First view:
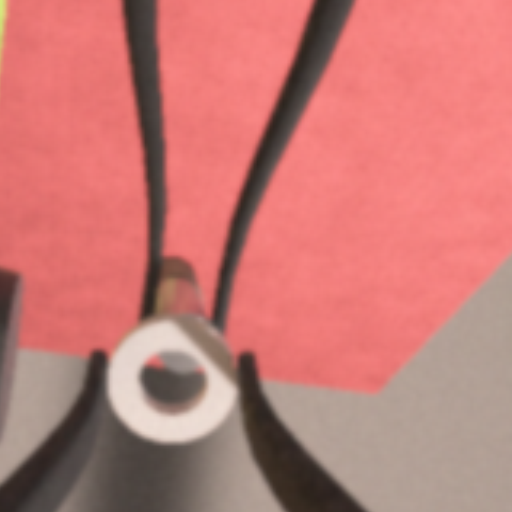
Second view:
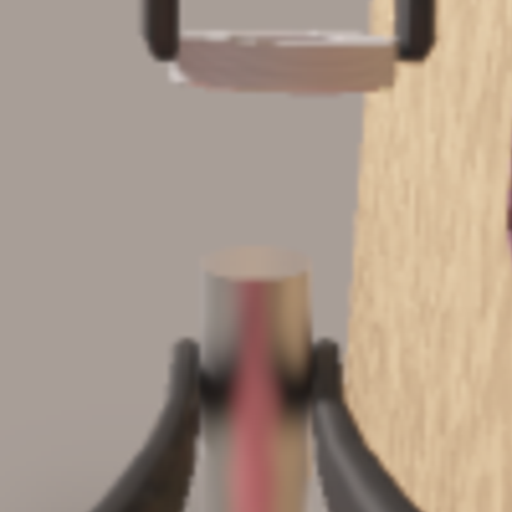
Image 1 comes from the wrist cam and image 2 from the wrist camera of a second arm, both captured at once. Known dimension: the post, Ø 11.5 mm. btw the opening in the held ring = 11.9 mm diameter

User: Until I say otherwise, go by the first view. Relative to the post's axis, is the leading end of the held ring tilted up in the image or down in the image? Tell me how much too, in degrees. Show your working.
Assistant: Leading end at (172, 373)
10 mm back along its center line: (172, 395)
If it were straight, that would be at (175, 389)
The difference has a component of 6.2 px down in the image
At about 5.9 px/mm, that's 6.2 / 5.9 = 1.1 mm
Its tail end leans asin(1.1 / 10) = 6° that way, so its leading end points up in the image
Final answer: Up, 6°

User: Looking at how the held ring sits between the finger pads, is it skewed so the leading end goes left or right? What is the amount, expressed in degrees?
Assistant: Unclear from this view: probably between 4° left and 25° right. A closer look or another angle would help.

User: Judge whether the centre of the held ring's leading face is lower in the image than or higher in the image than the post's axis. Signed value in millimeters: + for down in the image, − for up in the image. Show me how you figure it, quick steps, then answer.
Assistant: Leading end at (172, 373), post at (184, 343)
Gap along the axis ≈ 17.8 mm
Pushed straight on, it lands at (169, 349)
Its miss has a component of 5.9 px down in the image
Scale that way ≈ 5.17 px/mm
Offset = 5.9 / 5.17 = 1.1 mm
Final answer: 1.1
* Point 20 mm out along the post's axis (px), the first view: (190, 370)
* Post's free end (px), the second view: (256, 262)
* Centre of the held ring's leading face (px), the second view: (283, 83)
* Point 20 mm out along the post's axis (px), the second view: (256, 64)
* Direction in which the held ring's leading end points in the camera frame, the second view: [-0.02, 0.98, 0.21]
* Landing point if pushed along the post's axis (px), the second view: (282, 258)

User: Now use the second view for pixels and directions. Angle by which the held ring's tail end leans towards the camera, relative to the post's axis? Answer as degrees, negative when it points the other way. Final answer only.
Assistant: -6

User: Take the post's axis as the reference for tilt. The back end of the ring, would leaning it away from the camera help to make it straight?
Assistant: No

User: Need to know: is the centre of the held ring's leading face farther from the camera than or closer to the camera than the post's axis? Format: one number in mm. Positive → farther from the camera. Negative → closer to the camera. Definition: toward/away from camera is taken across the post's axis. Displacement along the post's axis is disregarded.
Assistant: 1.6
